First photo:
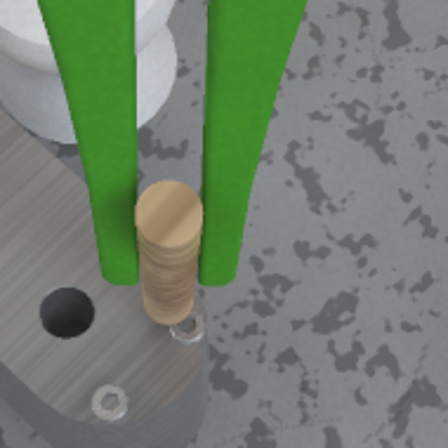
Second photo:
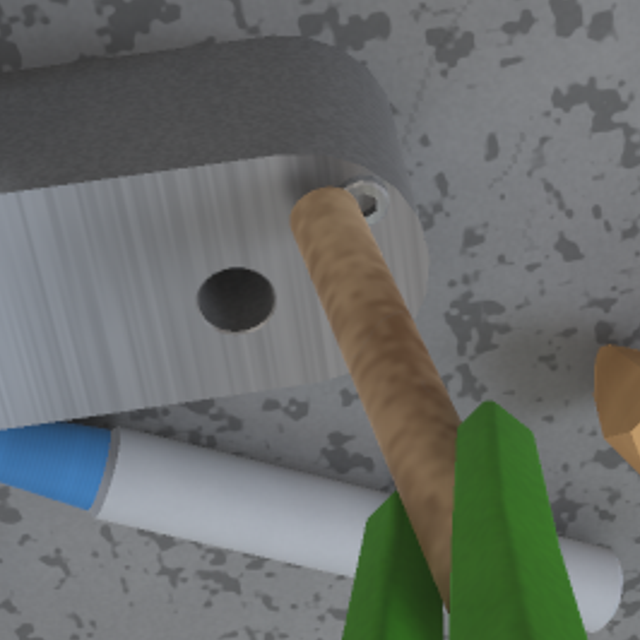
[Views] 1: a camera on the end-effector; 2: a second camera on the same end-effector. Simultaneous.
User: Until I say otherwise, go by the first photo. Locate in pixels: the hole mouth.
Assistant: (67, 311)
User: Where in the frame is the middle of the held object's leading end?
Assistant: (168, 300)
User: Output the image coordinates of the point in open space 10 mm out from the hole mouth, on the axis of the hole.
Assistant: (60, 283)
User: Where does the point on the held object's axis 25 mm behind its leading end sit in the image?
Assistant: (168, 265)
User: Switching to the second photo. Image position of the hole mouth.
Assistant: (236, 301)
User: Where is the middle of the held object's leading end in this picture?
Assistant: (324, 216)
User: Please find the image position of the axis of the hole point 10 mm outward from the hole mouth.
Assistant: (239, 362)
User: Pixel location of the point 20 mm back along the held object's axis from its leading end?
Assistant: (387, 360)
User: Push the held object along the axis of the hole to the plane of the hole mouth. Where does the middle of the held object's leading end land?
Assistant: (321, 200)
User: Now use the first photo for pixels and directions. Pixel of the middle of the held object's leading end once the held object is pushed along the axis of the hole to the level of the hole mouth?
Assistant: (168, 308)
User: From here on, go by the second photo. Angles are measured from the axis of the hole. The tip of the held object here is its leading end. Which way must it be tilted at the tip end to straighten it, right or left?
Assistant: right
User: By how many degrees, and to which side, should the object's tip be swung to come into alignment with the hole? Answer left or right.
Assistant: 10 degrees, right
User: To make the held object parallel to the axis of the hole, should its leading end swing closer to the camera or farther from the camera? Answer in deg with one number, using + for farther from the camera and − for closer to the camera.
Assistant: +7
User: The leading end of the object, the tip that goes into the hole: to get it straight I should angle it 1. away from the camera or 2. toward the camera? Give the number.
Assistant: 1
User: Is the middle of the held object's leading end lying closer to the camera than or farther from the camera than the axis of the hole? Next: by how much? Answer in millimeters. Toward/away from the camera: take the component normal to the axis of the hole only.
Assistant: 9.8 mm closer
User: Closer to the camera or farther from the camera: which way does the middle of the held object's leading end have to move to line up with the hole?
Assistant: farther
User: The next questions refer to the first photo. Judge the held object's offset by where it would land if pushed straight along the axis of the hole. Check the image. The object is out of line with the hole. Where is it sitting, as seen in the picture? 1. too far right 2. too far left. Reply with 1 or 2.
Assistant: 1
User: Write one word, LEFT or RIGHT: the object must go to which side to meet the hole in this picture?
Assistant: LEFT
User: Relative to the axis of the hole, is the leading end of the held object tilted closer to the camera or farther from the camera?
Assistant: farther
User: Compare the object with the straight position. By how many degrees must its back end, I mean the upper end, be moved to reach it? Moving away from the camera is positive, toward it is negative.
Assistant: +12°
